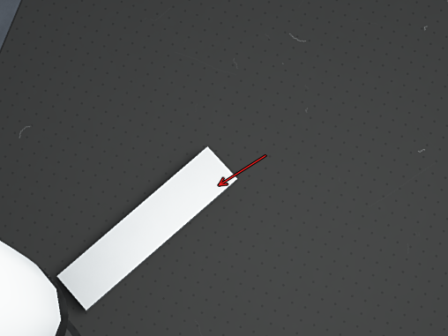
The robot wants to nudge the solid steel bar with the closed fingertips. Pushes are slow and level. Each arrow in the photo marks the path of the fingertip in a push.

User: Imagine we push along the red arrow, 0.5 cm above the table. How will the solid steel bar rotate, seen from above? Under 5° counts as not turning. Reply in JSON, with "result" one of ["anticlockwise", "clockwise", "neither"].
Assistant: {"result": "neither"}
